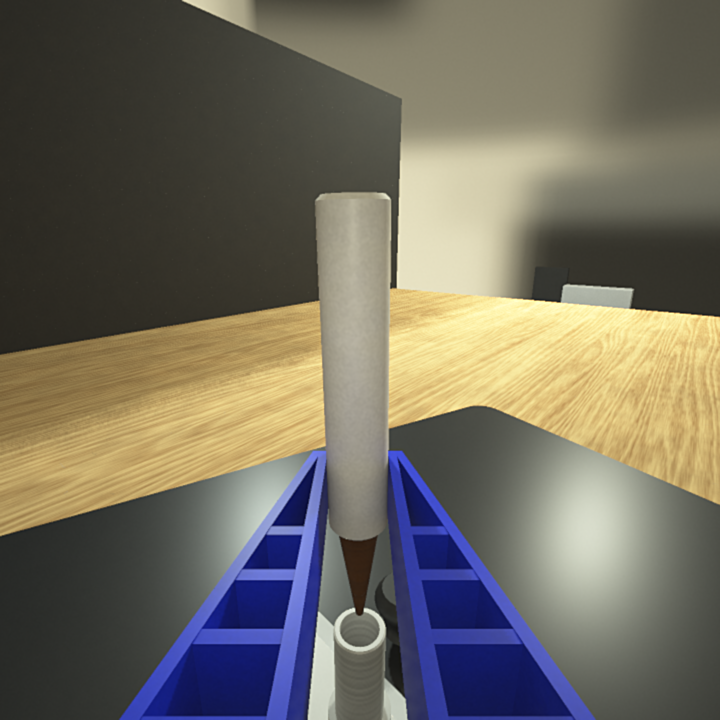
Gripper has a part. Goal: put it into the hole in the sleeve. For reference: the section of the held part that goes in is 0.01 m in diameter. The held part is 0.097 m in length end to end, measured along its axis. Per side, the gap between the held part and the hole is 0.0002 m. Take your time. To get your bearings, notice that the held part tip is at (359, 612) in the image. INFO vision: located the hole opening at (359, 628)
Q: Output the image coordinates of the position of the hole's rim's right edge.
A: (379, 628)
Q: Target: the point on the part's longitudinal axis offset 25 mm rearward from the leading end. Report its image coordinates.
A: (358, 530)
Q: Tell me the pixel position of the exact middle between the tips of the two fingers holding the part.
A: (357, 477)
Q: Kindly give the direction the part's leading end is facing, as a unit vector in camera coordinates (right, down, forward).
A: [0.01, 0.95, 0.33]
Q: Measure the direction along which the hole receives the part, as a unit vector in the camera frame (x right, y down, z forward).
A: [0.00, 0.96, 0.29]
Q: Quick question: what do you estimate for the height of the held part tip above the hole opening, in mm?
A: 6.4
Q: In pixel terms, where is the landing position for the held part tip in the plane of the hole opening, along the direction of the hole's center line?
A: (359, 632)
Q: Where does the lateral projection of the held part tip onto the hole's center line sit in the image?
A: (359, 608)
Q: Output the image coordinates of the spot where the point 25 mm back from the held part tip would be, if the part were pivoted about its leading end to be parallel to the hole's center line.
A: (359, 528)
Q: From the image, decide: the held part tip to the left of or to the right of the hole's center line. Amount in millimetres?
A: 0.0 mm
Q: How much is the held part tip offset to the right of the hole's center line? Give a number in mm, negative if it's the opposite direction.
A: 0.0
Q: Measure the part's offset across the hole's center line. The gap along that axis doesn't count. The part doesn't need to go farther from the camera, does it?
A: Yes, it does.
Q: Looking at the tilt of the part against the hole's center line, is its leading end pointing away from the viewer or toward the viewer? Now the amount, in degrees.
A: 2 deg away
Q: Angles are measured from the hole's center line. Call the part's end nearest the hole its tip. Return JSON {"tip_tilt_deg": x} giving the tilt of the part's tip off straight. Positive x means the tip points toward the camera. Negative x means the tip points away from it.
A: {"tip_tilt_deg": -2}
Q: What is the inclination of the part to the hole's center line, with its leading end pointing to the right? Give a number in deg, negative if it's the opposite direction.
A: 1
